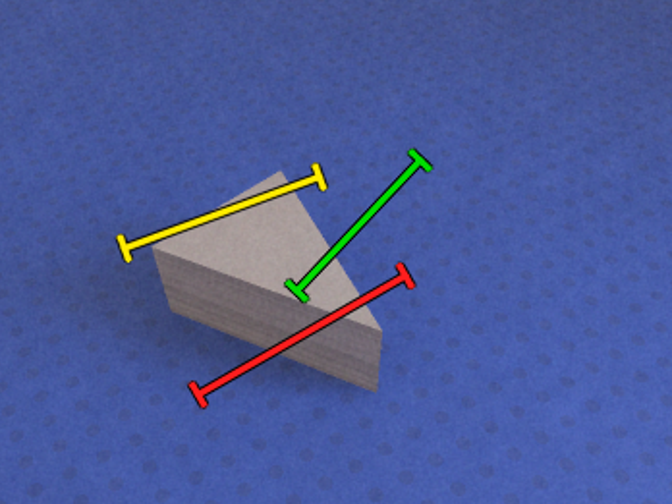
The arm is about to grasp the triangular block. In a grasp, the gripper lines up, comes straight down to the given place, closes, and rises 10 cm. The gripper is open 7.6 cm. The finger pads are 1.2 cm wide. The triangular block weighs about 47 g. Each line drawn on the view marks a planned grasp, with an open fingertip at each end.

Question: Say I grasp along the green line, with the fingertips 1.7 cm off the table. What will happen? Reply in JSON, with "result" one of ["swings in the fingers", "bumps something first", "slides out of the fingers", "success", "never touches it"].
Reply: {"result": "bumps something first"}
